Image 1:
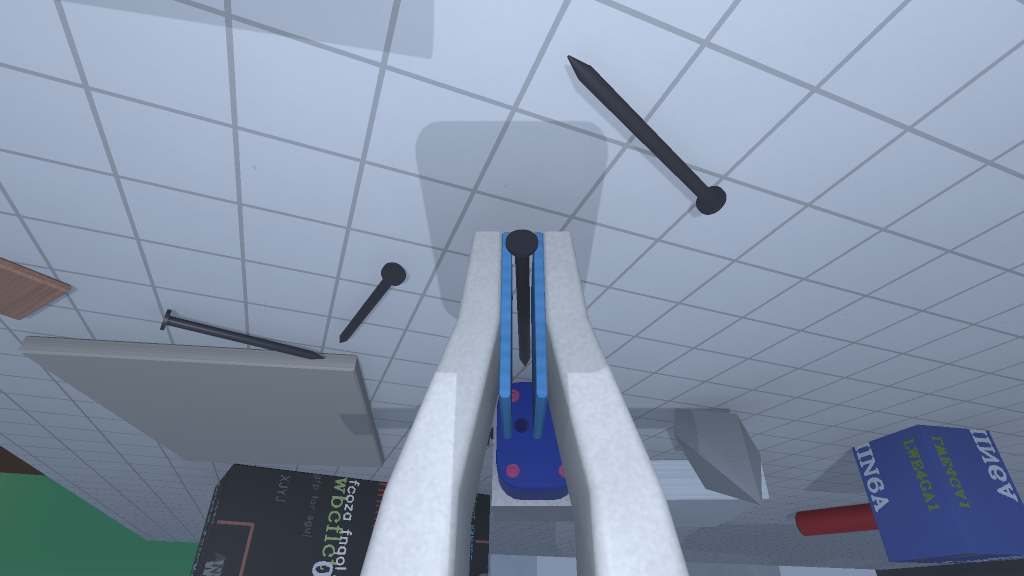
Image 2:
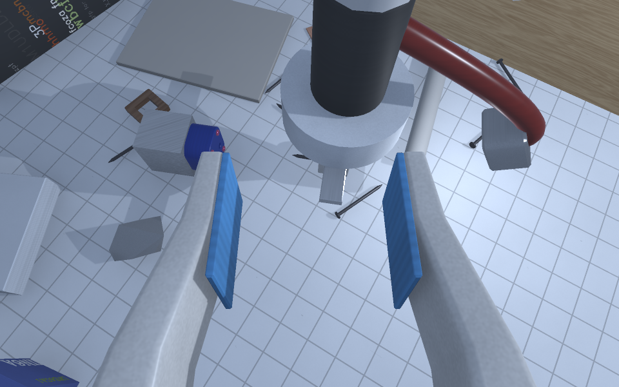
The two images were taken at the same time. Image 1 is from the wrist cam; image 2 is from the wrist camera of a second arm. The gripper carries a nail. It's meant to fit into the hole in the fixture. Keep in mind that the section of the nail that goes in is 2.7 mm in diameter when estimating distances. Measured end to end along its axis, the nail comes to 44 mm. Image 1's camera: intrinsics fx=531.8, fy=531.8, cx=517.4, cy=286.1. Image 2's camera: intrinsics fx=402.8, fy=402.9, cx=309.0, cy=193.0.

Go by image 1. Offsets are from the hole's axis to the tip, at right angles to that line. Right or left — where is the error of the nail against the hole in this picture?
Right
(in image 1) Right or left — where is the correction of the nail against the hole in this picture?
Left
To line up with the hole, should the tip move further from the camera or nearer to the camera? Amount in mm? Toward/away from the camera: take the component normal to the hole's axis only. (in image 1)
further, 2.9 mm
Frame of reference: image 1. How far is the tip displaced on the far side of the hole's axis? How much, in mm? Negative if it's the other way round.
-2.9
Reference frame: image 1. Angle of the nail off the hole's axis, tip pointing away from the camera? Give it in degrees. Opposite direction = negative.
-6
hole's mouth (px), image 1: [521, 424]
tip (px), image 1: [525, 365]
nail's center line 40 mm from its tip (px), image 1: [522, 257]
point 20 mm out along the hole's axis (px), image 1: [521, 404]
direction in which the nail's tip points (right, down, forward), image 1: [0.02, 0.61, 0.79]
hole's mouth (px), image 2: [219, 145]
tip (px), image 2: [292, 155]
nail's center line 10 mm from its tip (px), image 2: [305, 157]
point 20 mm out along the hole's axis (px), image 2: [245, 149]
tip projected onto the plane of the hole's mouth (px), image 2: [219, 144]
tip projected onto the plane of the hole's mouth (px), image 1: [523, 433]
